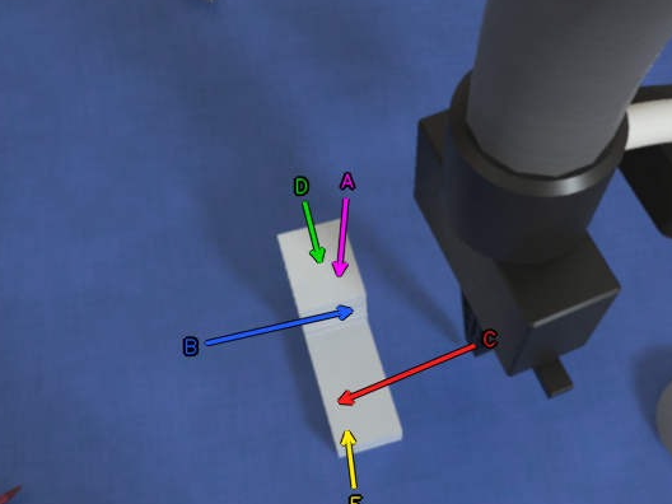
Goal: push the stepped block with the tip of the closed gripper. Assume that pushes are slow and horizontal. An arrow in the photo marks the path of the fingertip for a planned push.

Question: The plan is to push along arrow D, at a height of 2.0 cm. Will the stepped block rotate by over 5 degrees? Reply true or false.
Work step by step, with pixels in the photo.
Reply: The push goes from (305, 203) to (319, 260).
In the photo, it goes mostly down.
The center of mass is at (333, 318).
The push's line passes through the center of mass.
Pushing down, through the center of mass, slides it with almost no turn.
Answer: false
